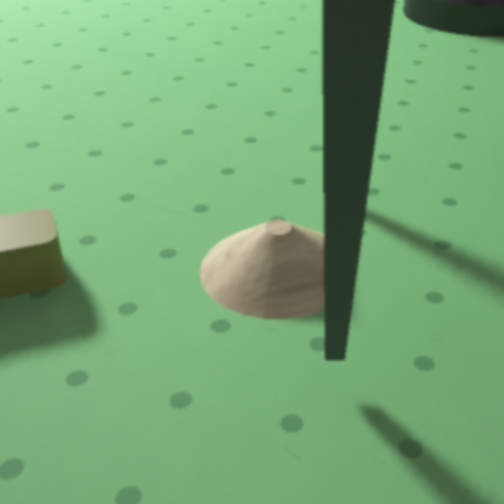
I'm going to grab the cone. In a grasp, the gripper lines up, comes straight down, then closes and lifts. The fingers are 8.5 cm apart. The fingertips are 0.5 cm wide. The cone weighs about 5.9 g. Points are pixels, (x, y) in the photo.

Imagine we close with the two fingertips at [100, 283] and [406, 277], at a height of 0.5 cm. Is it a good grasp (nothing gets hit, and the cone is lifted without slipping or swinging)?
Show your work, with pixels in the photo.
Way in: clear.
The fingers overlap it by 0.5 cm from their tips.
They meet a corner or a slope.
That's too steep for friction to hold.
Answer: No.
